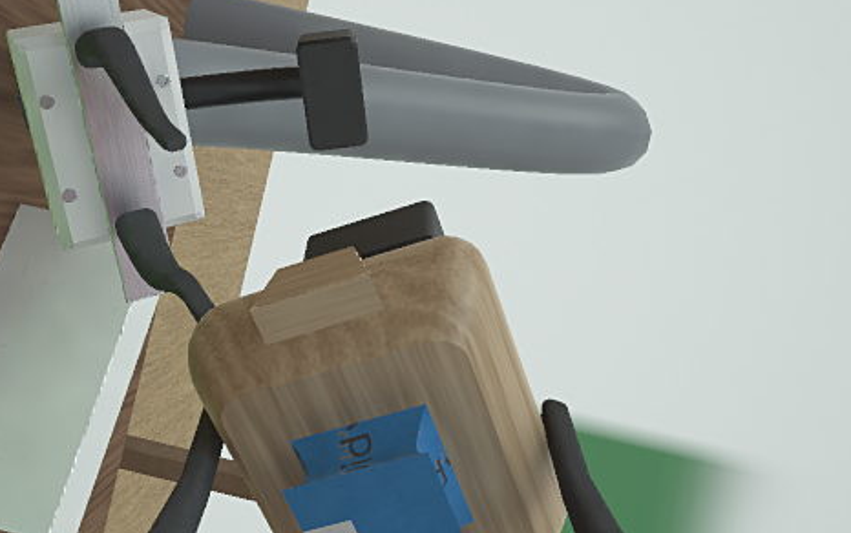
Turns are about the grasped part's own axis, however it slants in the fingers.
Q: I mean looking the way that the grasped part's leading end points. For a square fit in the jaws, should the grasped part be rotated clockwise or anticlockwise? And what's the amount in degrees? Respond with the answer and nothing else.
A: clockwise, 19.5°
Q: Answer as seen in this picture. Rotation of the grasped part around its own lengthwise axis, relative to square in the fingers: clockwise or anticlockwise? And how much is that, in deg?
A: anticlockwise, 19.5°
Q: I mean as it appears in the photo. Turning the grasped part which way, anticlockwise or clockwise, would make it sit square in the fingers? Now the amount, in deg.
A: clockwise, 19.5°
